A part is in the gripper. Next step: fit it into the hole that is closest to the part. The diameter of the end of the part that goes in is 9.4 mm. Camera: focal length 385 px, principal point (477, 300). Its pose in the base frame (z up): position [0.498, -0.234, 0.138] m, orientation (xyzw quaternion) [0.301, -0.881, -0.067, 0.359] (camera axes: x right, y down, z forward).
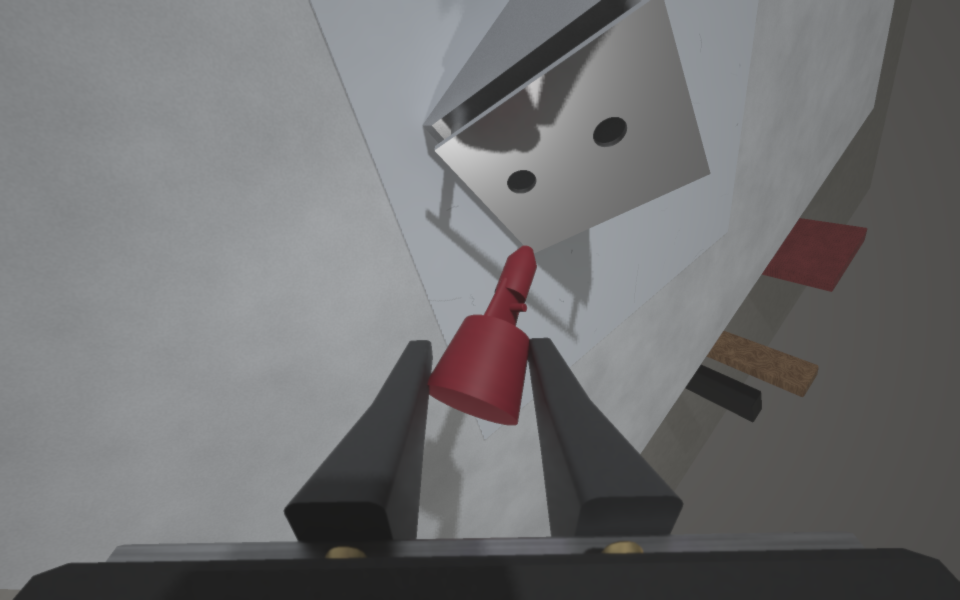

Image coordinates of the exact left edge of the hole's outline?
(507, 184)
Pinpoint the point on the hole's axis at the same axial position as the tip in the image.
(530, 256)
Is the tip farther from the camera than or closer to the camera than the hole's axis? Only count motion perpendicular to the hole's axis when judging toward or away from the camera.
Closer
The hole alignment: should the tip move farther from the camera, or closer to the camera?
Farther
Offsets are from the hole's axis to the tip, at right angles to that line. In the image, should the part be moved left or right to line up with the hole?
Right
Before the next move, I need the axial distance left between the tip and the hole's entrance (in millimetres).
36
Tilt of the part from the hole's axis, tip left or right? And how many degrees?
22 deg right
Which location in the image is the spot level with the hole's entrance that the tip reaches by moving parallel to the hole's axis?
(518, 174)
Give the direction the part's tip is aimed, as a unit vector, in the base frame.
[-0.07, -0.92, -0.39]
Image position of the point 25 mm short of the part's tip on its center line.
(501, 319)
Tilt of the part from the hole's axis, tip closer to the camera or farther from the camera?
Closer
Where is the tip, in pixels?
(526, 249)
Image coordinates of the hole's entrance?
(521, 182)
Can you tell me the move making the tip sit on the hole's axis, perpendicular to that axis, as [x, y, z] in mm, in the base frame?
[-3.7, 0.4, -0.6]
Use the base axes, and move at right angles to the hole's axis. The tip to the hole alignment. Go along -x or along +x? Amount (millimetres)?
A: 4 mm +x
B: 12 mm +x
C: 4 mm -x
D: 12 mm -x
C
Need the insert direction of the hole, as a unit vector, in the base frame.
[0.04, -0.72, -0.69]
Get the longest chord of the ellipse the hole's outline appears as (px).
30
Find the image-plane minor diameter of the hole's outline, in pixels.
23
